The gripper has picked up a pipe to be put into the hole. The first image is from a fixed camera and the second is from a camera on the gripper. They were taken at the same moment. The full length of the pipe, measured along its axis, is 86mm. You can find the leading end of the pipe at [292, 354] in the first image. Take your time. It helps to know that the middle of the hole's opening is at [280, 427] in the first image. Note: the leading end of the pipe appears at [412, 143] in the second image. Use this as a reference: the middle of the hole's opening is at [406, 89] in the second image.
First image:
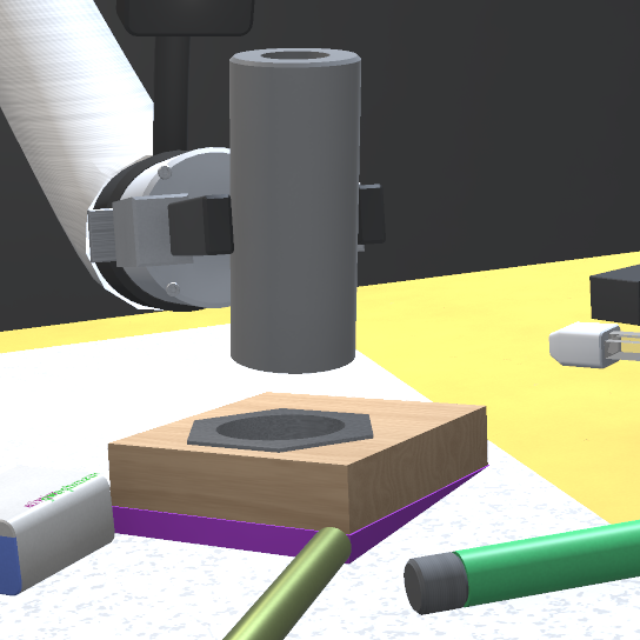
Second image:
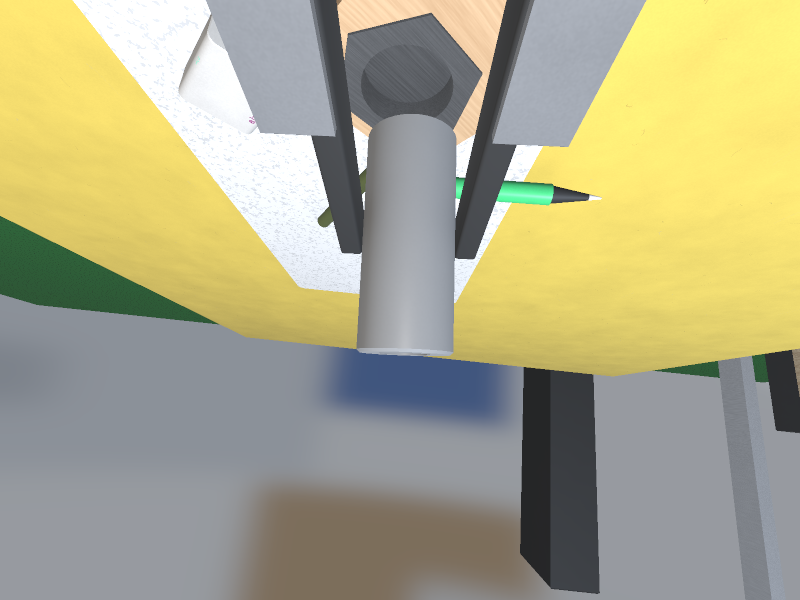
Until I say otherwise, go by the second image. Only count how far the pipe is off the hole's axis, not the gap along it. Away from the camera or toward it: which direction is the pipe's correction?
Toward the camera.
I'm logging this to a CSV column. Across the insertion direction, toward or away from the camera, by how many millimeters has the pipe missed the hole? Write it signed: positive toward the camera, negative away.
-5.6
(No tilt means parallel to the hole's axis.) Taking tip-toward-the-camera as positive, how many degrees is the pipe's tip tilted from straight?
9.3 degrees
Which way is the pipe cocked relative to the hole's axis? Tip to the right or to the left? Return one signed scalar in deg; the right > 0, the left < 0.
-0.6
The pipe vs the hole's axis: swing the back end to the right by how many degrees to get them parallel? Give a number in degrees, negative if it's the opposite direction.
-0.6
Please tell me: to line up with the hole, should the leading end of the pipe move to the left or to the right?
left
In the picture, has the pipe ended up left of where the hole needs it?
No
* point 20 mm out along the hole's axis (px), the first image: [277, 359]
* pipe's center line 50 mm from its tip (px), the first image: [294, 183]
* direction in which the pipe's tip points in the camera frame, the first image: [0.02, 0.96, 0.29]
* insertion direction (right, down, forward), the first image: [0.05, 0.99, 0.13]
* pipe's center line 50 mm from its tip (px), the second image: [408, 261]
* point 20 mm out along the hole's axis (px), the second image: [404, 128]
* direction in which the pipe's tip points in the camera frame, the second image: [0.04, -0.99, 0.16]
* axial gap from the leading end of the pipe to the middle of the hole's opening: 22.1 mm
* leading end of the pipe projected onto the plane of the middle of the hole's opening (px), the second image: [414, 101]
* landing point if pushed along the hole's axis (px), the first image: [295, 429]
